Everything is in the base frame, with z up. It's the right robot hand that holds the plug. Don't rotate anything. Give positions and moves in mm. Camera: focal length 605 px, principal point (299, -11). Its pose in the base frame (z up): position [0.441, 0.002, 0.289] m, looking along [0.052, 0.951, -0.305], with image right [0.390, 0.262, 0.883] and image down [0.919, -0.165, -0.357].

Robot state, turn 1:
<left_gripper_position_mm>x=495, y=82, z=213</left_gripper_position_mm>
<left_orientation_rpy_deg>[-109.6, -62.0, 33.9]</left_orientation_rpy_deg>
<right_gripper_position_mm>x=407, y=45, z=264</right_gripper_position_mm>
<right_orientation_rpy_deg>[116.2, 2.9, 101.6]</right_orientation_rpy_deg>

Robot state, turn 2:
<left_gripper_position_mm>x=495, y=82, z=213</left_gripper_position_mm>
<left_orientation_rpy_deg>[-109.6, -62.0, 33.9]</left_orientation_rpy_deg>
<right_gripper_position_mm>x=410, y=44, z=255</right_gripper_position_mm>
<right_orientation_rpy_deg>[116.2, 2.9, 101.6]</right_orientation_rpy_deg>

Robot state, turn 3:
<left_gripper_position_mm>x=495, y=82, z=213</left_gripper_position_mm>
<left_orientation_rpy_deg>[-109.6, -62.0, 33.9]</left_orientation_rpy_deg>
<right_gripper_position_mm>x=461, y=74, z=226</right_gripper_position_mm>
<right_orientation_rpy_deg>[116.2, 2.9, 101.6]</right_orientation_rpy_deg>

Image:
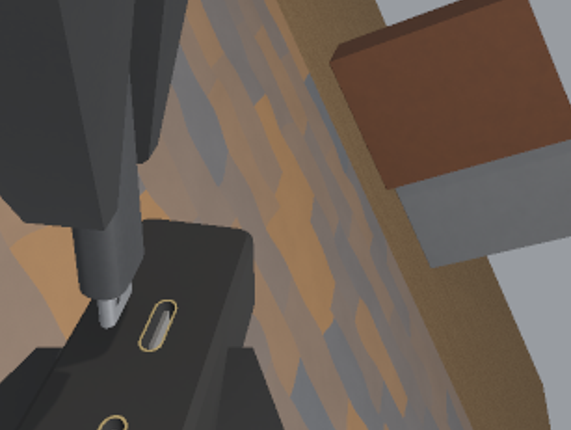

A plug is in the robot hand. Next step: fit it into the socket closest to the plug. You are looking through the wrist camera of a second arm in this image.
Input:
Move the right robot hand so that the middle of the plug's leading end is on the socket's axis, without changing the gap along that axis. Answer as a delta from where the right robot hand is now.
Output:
x=3, y=1, z=6
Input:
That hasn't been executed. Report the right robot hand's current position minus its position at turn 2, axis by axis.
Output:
x=51, y=30, z=-29
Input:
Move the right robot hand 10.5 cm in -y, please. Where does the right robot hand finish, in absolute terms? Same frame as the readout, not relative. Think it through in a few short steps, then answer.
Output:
Now at x=461, y=74, z=226
Move by x=0, y=-105, z=0
x: 461 + 0 = 461
y: 74 - 105 = -31
z: 226 + 0 = 226
So: x=461, y=-31, z=226
